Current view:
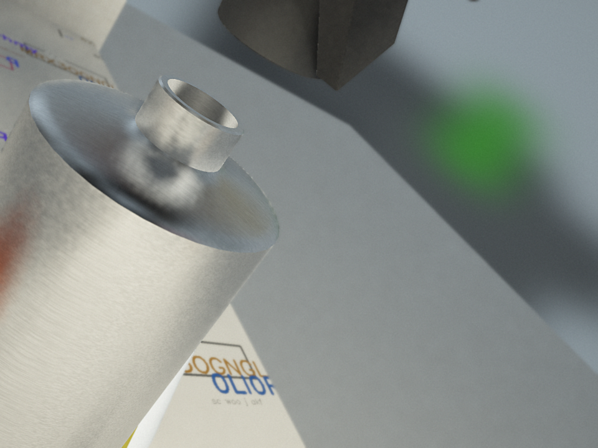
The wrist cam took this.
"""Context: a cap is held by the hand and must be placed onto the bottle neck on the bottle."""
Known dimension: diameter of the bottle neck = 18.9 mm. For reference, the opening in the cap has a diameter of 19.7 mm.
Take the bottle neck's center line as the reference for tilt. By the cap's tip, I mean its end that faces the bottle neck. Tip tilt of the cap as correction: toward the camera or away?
As correction, the tip should be tilted 9° toward the camera.

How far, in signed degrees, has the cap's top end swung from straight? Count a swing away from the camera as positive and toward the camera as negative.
-9°

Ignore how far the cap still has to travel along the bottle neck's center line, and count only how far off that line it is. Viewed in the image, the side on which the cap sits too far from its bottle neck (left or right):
Right

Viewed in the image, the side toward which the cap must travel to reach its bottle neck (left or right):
Left

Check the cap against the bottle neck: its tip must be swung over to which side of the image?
Left
